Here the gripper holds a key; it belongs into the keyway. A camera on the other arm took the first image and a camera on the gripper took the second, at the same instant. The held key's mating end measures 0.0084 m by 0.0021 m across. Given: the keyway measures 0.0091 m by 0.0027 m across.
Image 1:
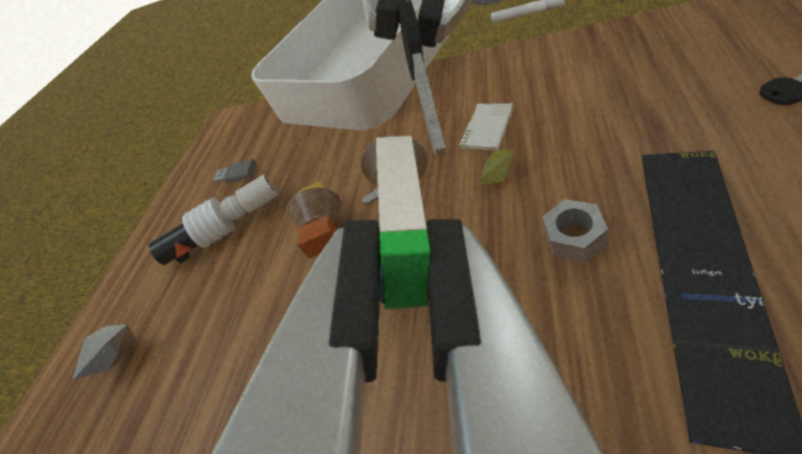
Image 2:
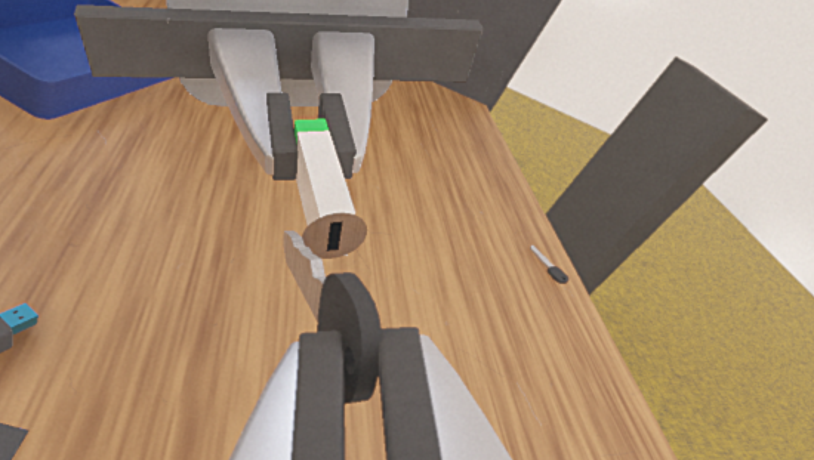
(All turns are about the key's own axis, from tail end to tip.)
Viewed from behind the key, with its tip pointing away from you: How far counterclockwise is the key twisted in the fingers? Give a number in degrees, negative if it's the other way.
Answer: -11
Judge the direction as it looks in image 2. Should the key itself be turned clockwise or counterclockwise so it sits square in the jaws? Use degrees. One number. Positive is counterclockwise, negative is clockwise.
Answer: 11
